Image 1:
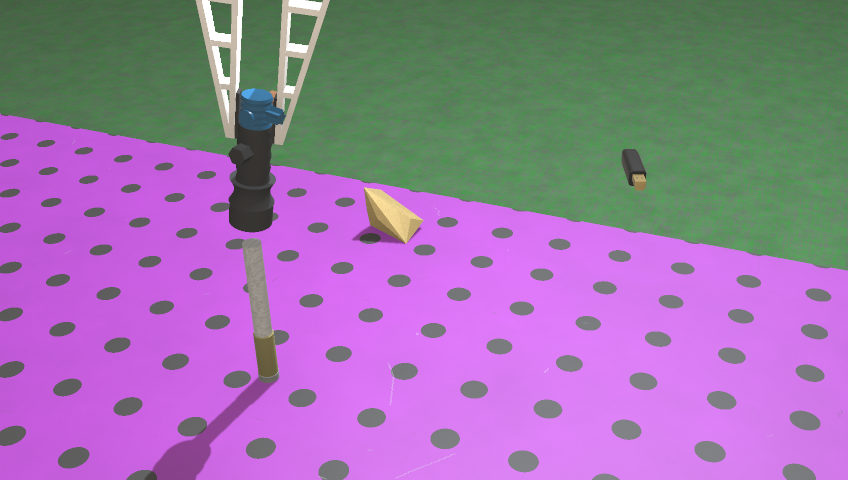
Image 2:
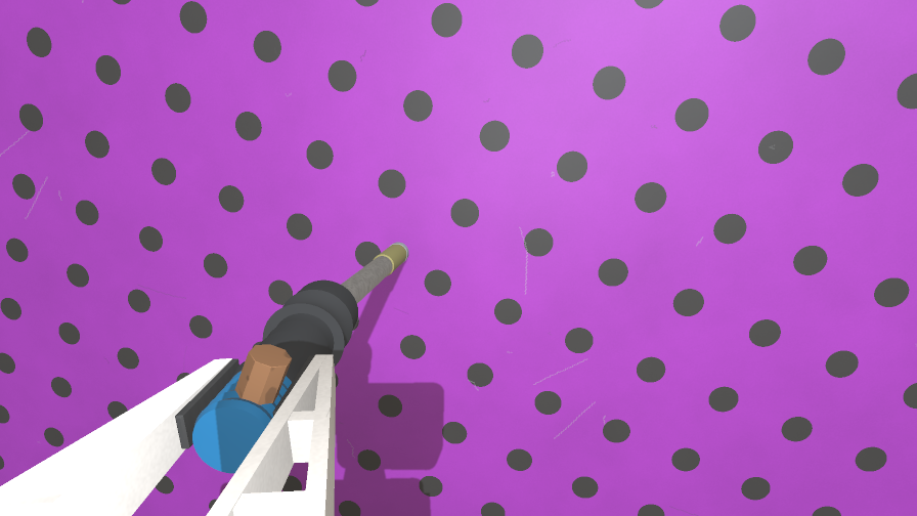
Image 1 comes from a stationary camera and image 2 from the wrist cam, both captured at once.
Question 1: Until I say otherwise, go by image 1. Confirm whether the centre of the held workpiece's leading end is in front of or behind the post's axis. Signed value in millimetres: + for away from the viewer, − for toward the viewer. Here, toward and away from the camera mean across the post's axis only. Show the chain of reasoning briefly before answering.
Image 1: leading end at [250, 221], post at [251, 242]
Image 2: leading end at [325, 310], post at [338, 303]
Let g be the gap along the axis, d the offset away from image 1's camera, and s the offset to the right in image 1
s ≈ 0.9 mm
In image 1 it looks 10.3 mm out along the axis: 0.87 g + 0.5 d = 10.3
In image 2 it looks -0.6 mm across the axis (down is positive): -0.91 d + 0.42 s = -0.6
Solving: g = 11.2 mm, d = 1.1 mm
So: 1.1

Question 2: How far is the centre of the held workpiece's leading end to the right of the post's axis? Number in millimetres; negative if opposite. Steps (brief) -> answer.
Leading end at [250, 221], post at [251, 242]
Gap along the axis ≈ 11.2 mm
Pushed straight on, it lands at [253, 241]
Its miss has a component of 1.8 px to the right
Scale that way ≈ 2.1 px/mm
Offset = 1.8 / 2.1 = 0.9 mm
So: 0.9

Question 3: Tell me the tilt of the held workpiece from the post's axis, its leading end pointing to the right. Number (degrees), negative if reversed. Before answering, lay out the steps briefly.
Leading end at [250, 221]
50 mm back along its center line: [255, 126]
If it were straight, that would be at [238, 124]
The difference has a component of 16.9 px to the right
At about 2.26 px/mm, that's 16.9 / 2.26 = 7.5 mm
Its tail end leans asin(7.5 / 50) = 9° that way, so its leading end points to the left
So: -9

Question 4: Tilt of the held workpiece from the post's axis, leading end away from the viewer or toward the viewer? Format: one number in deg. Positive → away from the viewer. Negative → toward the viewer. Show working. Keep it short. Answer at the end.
Leading end at [250, 221]
50 mm back along its center line: [255, 126]
If it were straight, that would be at [238, 124]
The difference has a component of 2.2 px toward the viewer
At about 0.87 px/mm, that's 2.2 / 0.87 = 2.5 mm
Its tail end leans asin(2.5 / 50) = 3° that way, so its leading end points away from the viewer
So: 3
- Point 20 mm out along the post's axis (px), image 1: [246, 206]
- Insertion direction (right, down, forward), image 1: [0.02, 0.86, 0.51]
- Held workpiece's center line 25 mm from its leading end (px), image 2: [301, 344]
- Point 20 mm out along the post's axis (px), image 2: [312, 324]
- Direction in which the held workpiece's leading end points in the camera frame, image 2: [-0.03, -0.24, 0.97]
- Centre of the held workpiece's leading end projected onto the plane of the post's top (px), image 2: [339, 299]

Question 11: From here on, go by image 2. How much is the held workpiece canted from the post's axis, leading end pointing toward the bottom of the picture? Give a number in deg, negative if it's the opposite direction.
-1

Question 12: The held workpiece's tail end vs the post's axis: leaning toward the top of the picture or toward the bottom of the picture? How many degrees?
1 deg down

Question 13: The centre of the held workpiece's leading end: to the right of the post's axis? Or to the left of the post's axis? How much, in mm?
0.6 mm right
